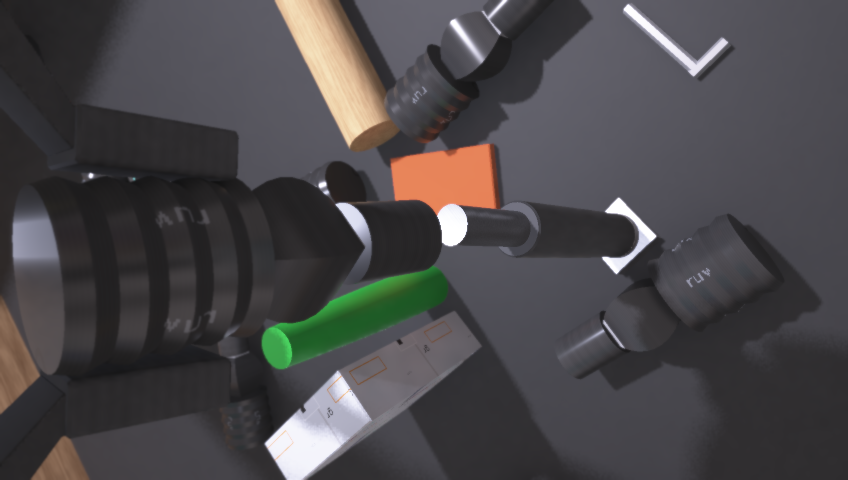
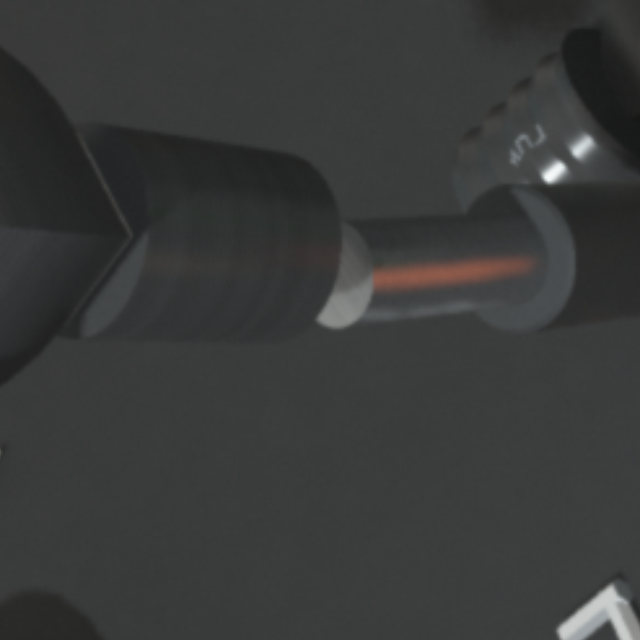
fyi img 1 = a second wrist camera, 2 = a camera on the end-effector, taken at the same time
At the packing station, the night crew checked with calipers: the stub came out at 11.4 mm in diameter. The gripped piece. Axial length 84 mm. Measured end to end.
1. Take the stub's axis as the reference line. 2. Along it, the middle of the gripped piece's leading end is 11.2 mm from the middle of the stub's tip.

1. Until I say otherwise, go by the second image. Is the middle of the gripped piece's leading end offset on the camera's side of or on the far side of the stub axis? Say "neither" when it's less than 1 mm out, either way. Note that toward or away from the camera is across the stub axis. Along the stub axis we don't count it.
Camera's side
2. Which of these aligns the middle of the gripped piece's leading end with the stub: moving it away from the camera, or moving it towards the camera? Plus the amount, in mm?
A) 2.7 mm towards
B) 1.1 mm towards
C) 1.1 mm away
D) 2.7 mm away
D
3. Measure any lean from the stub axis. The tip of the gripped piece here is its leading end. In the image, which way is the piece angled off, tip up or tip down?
Tip down
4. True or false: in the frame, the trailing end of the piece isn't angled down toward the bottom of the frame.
True
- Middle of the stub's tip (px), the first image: x=451, y=224
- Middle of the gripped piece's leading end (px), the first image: x=416, y=235
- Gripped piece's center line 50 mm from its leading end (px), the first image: x=240, y=256
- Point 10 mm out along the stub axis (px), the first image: x=426, y=223
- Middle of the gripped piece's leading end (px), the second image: x=273, y=247
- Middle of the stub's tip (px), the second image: x=333, y=273
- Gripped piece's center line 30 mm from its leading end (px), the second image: x=21, y=224
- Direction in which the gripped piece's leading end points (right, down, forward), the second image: [0.70, 0.13, 0.70]
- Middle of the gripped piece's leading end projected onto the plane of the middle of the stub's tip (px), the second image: x=350, y=242
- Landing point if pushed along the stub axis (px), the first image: x=444, y=236
